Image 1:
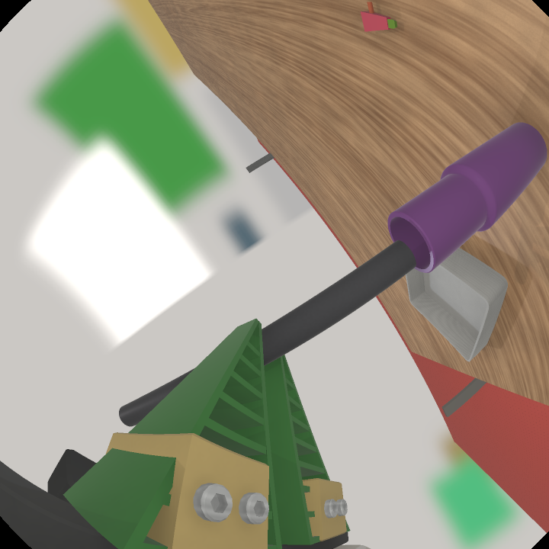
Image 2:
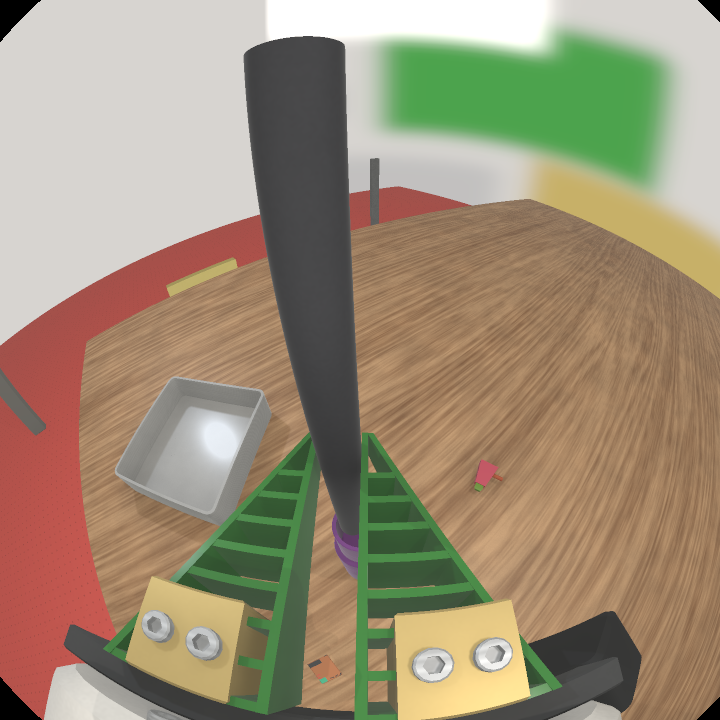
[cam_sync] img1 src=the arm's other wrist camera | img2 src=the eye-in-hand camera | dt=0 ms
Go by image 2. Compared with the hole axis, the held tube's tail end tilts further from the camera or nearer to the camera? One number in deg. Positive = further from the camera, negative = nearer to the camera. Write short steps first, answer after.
If it were straight, the held tube would be seen about 16° from end-on
It's seen about 17° from end-on
Its tail end leans 17 - 16 = 1° further from the camera, so its tip points nearer to the camera
So: +1

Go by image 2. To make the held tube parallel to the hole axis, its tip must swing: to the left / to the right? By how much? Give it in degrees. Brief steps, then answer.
Tip at (352, 523)
50 mm back along its center line: (342, 470)
If it were straight, that would be at (343, 471)
The difference has a component of 0.8 px to the left
At about 3.77 px/mm, that's 0.8 / 3.77 = 0.2 mm
Its tail end leans asin(0.2 / 50) = 0° that way
So: 0°

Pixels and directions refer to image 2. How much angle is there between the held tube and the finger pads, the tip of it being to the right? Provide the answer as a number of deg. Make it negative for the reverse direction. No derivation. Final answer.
+1
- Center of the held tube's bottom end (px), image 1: (405, 254)
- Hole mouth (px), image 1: (409, 243)
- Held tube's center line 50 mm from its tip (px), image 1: (276, 339)
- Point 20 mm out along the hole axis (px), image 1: (361, 277)
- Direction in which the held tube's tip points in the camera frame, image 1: [0.84, -0.54, -0.07]
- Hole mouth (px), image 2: (359, 525)
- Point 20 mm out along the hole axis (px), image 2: (357, 510)
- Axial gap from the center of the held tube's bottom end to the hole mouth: 2.7 mm
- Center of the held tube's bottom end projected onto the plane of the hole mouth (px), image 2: (353, 524)
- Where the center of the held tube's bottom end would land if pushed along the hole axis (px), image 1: (411, 250)

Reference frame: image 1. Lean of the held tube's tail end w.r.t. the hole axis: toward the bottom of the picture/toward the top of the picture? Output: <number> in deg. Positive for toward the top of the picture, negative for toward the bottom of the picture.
0

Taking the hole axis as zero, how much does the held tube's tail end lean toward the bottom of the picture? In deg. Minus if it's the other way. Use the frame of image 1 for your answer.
0
